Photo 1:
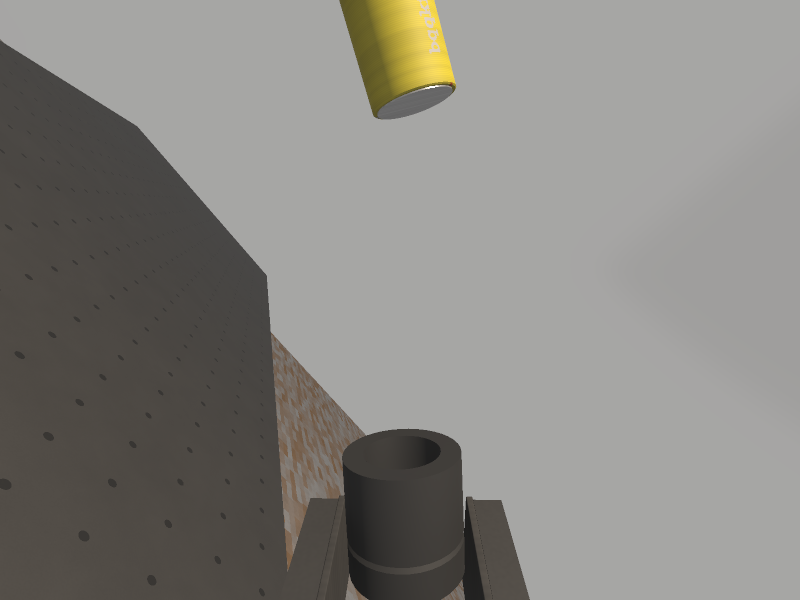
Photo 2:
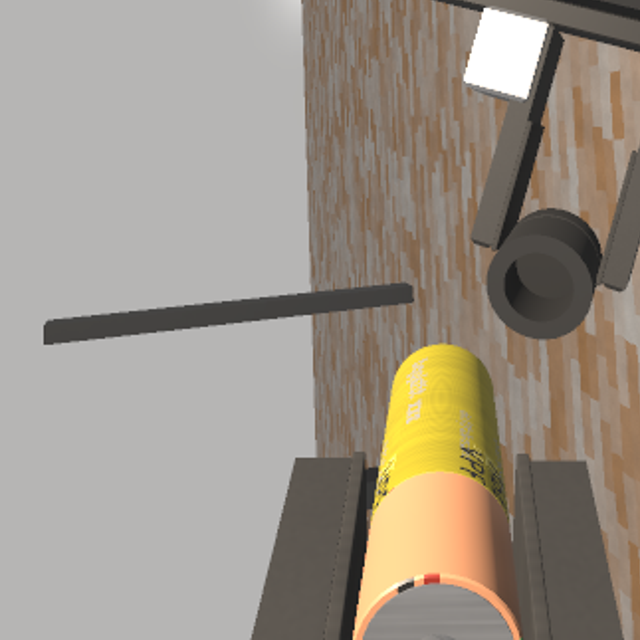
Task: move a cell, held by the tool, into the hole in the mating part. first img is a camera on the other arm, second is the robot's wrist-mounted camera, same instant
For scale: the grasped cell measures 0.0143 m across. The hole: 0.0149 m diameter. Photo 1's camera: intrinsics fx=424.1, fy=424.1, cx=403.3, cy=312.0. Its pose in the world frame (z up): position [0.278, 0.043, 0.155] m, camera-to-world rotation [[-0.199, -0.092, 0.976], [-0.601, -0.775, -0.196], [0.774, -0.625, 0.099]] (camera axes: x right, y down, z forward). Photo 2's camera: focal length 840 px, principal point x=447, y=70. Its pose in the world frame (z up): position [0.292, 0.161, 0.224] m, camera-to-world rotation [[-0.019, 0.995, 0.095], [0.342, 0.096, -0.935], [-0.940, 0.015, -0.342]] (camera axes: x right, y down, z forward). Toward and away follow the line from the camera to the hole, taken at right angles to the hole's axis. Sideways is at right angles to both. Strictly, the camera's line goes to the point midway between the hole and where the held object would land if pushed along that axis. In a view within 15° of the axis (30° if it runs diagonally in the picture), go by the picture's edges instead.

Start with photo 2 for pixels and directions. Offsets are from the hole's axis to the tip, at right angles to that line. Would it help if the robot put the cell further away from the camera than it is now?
Yes
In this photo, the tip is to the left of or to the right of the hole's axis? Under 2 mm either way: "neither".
left
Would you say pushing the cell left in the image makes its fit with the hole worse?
Yes
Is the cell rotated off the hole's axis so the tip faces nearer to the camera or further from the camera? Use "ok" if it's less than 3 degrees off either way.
further
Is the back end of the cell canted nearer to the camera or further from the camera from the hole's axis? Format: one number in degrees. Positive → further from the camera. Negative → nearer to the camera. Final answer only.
-9
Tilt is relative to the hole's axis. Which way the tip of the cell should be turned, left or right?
It should be turned to the right.
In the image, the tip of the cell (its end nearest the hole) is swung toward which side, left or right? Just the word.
left
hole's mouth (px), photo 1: x=401, y=451
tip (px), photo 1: x=414, y=104
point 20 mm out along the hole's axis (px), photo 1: x=396, y=347
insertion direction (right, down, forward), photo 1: [0.04, 0.99, 0.10]
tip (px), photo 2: x=442, y=392
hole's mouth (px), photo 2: x=538, y=287
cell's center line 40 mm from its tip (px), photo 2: x=439, y=580
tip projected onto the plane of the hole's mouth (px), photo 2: x=520, y=260
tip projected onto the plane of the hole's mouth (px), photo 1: x=429, y=460
